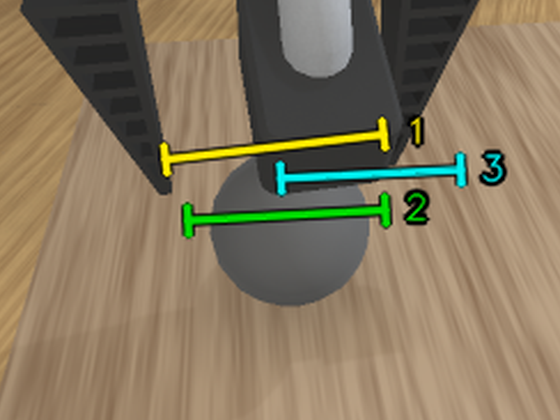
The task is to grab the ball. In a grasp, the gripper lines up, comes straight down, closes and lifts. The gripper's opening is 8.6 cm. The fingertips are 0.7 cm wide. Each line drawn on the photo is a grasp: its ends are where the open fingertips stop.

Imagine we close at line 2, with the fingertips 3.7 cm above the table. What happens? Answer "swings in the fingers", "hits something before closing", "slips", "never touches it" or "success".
success
